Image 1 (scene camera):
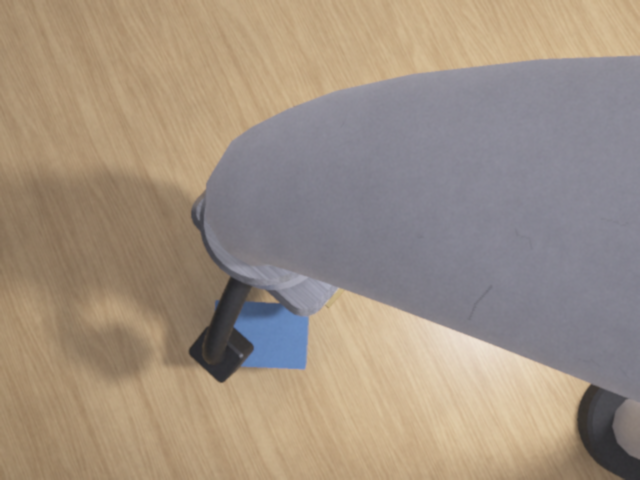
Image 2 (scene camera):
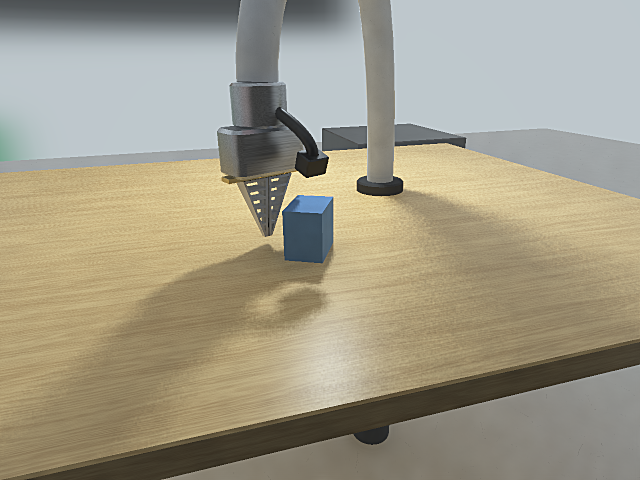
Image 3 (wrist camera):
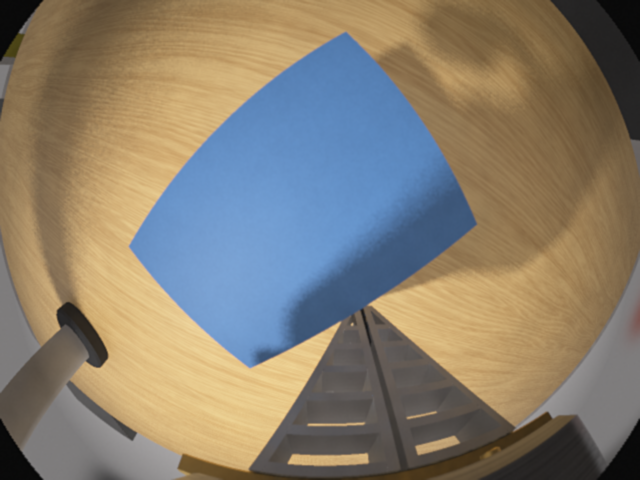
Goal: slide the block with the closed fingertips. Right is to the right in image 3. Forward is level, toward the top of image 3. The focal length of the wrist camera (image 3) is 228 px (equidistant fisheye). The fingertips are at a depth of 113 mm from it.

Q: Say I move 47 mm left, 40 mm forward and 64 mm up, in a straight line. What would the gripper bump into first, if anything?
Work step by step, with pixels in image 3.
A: Path of the gripper's tip: [360, 311] to [192, 334]
Height above the table: 12 mm to 76 mm
After 35 mm, a finger hits the block at [268, 359].
Answer: The block
